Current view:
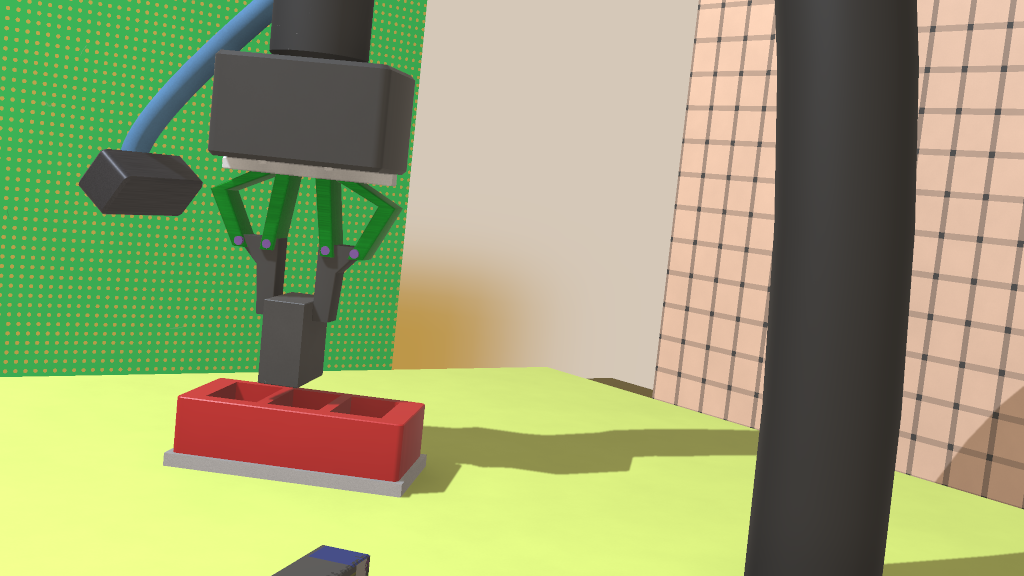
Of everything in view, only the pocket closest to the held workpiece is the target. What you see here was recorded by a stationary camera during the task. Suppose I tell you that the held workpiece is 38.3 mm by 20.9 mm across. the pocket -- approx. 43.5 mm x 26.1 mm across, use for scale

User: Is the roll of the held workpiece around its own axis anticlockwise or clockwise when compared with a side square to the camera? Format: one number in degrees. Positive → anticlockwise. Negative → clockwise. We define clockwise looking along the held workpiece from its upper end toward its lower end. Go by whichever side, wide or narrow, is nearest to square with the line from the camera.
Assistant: -19
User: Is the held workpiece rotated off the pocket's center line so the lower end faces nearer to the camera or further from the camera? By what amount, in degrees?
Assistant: 1° further
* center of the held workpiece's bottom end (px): [291, 379]
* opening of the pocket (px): [305, 399]
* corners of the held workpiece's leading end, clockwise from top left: [257, 383], [285, 370], [322, 375], [297, 388]
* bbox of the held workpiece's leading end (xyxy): [257, 370, 322, 388]
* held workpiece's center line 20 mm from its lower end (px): [294, 341]
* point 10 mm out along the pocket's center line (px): [307, 380]
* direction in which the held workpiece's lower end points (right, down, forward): [-0.10, 0.99, 0.11]
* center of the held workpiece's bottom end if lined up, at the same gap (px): [307, 382]
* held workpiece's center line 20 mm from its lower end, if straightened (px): [294, 340]
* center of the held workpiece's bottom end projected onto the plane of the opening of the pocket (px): [289, 395]
